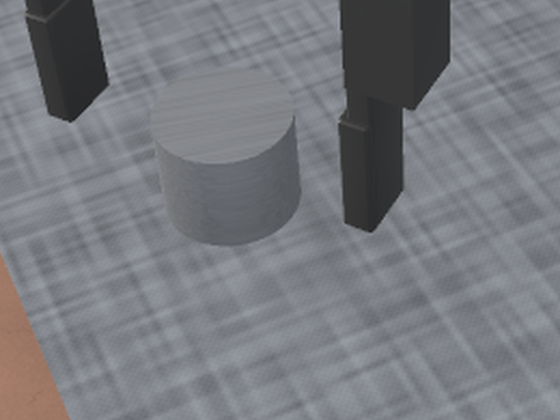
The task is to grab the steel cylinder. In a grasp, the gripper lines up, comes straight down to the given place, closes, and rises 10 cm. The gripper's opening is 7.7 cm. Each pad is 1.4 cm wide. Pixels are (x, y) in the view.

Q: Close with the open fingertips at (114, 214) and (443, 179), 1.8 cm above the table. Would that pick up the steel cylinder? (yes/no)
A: no
